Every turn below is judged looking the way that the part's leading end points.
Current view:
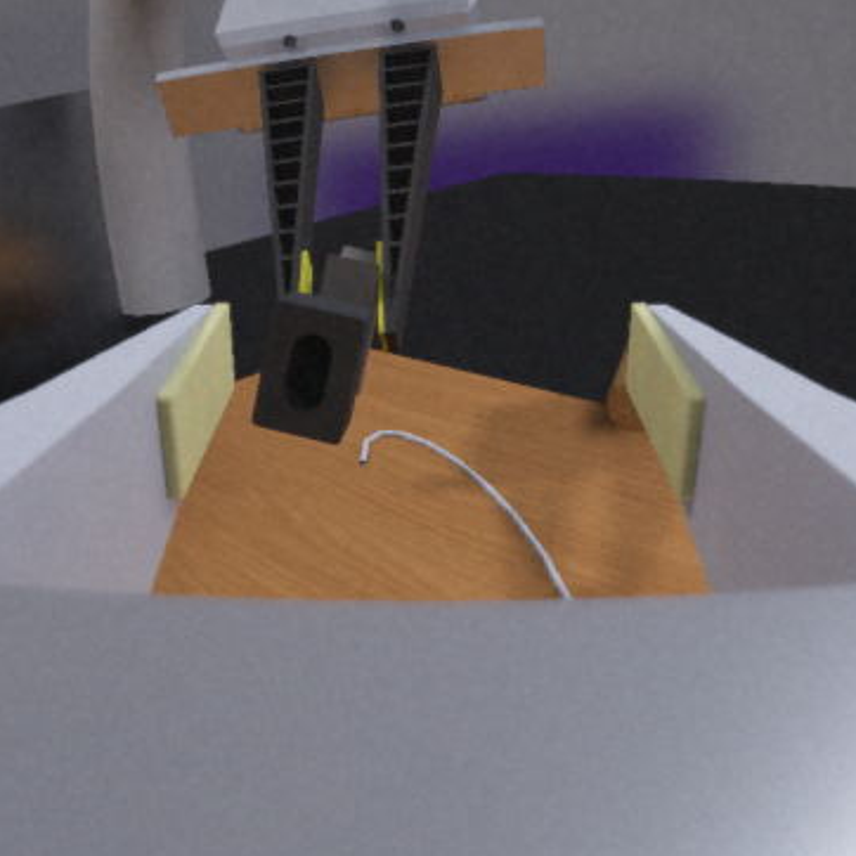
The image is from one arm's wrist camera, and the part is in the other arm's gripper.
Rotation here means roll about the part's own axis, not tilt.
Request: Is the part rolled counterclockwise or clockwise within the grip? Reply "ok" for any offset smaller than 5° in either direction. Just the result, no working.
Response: counterclockwise
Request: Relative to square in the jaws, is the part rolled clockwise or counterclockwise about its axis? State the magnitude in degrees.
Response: 20° counterclockwise
